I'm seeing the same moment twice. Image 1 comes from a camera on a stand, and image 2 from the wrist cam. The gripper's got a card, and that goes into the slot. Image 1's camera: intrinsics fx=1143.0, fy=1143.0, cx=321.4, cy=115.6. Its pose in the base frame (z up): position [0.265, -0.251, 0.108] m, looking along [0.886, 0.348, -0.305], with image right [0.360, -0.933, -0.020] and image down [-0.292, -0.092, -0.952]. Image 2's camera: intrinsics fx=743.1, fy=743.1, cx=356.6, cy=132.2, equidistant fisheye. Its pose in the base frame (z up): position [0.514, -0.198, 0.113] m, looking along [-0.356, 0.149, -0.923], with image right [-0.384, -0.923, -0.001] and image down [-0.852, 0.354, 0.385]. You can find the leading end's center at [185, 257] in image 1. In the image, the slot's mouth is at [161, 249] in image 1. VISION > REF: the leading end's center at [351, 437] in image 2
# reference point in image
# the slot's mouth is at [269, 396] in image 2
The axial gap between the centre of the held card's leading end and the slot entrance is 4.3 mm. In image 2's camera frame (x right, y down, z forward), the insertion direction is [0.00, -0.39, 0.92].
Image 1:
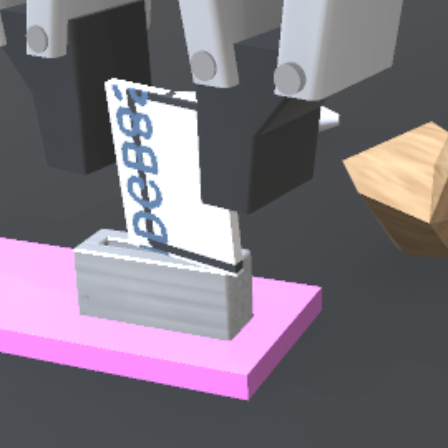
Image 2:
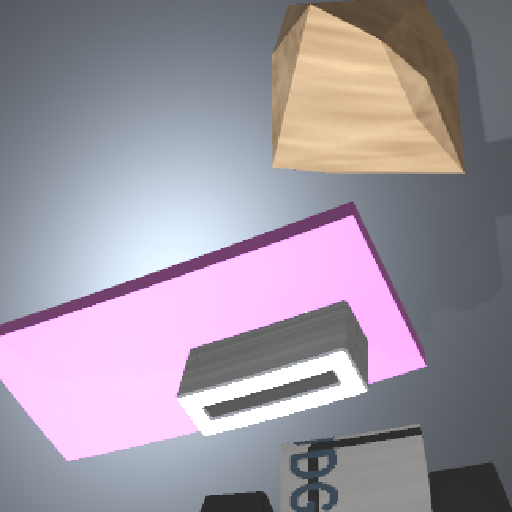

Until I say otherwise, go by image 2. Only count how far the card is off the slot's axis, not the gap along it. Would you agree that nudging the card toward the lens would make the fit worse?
No
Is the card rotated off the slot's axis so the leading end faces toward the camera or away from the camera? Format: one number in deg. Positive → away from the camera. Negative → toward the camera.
-7
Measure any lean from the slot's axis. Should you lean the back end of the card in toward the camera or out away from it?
toward
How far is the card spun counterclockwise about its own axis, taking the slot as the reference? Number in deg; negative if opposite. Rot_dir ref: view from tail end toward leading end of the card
-12
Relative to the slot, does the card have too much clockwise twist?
Yes.
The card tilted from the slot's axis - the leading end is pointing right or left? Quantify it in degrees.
4° left
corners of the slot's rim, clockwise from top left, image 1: [100, 243], [108, 237], [224, 254], [217, 261]
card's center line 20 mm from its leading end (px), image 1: [171, 156]
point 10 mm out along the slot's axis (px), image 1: [157, 199]
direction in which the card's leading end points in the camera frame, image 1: [0.06, 0.90, 0.42]
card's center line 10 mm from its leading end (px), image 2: [354, 485]
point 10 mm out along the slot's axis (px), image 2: [264, 438]
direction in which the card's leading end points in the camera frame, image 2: [-0.06, -0.49, 0.87]
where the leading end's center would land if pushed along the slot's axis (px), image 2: [351, 420]
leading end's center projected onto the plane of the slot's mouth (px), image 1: [186, 280]
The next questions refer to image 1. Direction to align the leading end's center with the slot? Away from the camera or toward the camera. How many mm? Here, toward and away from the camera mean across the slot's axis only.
14.3 mm away
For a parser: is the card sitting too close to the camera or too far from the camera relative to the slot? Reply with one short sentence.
It is too close to the camera.
